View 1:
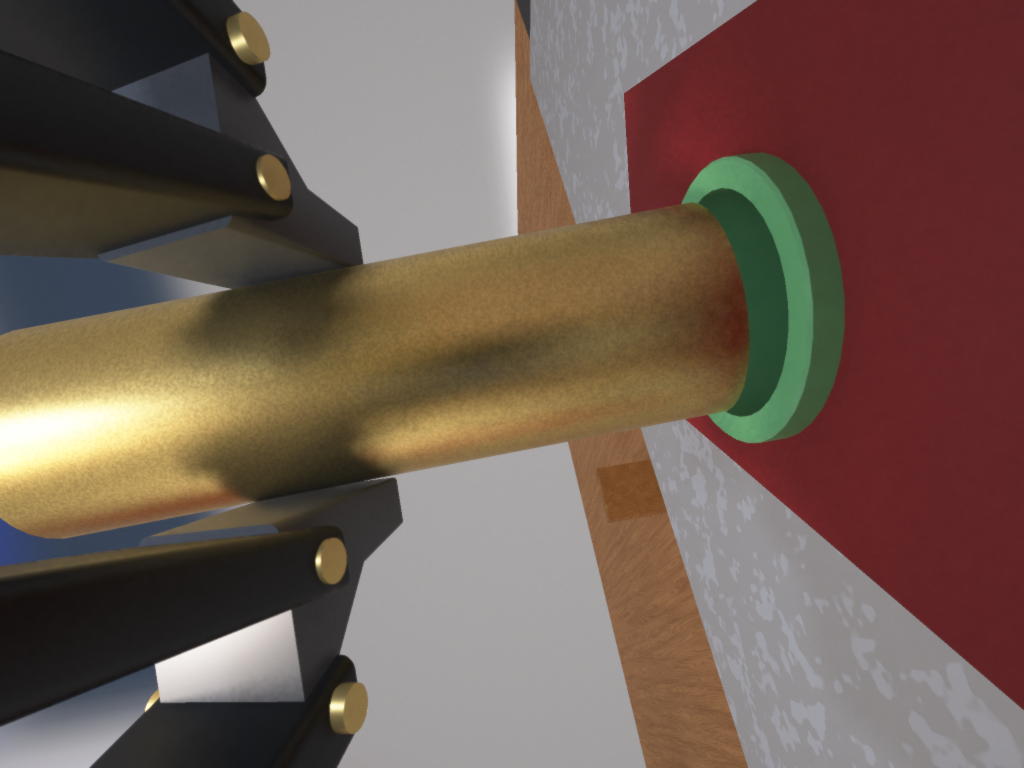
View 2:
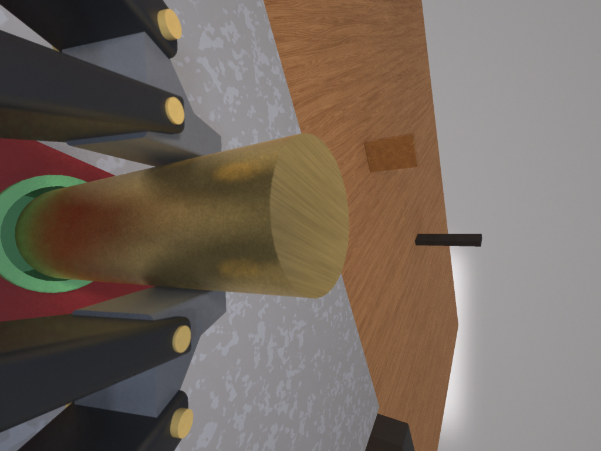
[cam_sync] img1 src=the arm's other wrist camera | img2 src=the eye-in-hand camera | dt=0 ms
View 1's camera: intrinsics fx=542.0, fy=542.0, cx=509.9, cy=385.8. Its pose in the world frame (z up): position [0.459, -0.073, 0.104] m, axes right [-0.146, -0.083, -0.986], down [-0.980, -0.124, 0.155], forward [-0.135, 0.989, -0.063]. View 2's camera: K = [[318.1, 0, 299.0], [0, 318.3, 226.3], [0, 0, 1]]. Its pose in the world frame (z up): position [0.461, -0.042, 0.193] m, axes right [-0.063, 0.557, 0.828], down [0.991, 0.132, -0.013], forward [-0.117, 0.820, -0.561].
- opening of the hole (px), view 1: [722, 306]
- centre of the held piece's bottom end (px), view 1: [699, 310]
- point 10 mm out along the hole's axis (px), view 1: [653, 316]
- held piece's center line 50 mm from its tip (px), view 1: [357, 375]
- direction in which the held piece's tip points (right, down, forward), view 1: [0.98, -0.19, 0.01]
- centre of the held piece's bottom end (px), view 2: [72, 233]
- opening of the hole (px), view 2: [63, 233]
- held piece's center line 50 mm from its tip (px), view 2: [168, 226]
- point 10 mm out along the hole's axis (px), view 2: [76, 233]
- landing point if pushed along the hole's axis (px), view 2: [68, 233]
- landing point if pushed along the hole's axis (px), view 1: [717, 307]

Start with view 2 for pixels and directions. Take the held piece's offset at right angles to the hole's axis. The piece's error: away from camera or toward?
Away from the camera.

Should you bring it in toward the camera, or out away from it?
In toward the camera

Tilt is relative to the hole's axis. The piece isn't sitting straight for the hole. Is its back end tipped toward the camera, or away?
Away

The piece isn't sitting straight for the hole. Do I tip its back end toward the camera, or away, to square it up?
Toward

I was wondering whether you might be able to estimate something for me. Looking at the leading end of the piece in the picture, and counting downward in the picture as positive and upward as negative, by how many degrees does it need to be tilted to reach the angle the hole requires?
-1.9°

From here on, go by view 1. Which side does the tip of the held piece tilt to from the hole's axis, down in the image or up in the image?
up
